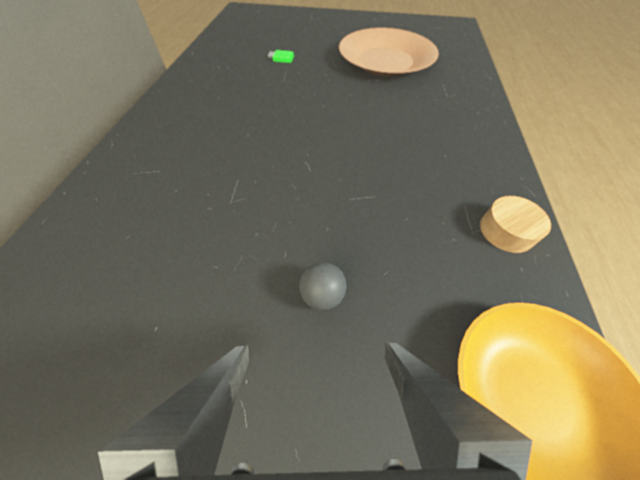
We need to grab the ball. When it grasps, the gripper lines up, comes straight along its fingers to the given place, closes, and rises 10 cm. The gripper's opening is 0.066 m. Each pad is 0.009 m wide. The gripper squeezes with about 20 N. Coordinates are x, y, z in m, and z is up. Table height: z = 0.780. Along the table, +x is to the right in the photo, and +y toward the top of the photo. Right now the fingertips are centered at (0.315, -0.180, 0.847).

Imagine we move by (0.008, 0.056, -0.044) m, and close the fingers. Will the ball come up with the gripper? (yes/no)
yes
